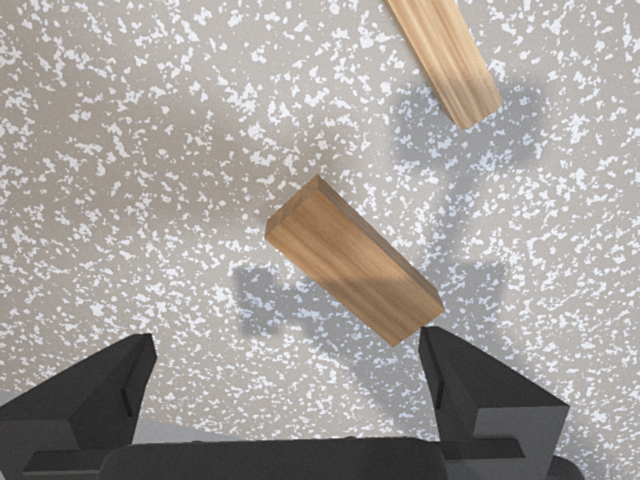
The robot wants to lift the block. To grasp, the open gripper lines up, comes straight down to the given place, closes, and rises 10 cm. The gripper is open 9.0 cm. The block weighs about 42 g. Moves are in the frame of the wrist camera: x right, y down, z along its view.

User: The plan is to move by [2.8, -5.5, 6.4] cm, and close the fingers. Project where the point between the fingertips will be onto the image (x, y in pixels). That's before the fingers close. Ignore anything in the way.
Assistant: [356, 197]

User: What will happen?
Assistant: It slips out as the fingers close.

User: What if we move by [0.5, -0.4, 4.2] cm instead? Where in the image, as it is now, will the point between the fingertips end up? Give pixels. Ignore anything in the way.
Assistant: [305, 310]

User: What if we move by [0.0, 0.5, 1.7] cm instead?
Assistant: [290, 344]

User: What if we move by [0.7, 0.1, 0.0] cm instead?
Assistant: [308, 343]

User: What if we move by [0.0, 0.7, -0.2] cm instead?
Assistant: [287, 364]
